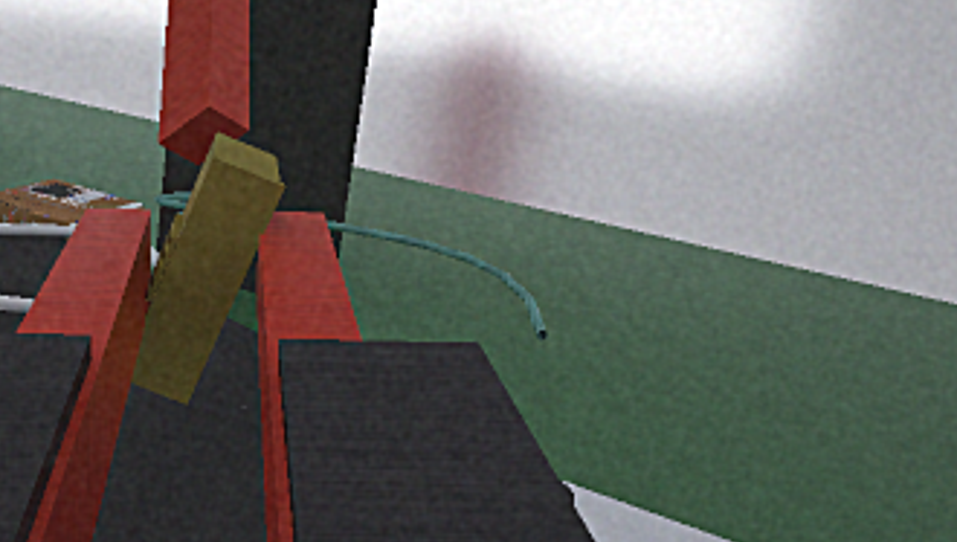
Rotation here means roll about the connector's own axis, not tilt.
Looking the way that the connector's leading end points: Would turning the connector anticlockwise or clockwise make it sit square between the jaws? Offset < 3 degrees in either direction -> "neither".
Anticlockwise
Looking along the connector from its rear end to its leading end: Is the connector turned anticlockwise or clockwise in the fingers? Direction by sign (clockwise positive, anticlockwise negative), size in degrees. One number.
22
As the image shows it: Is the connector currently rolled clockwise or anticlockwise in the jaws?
Clockwise
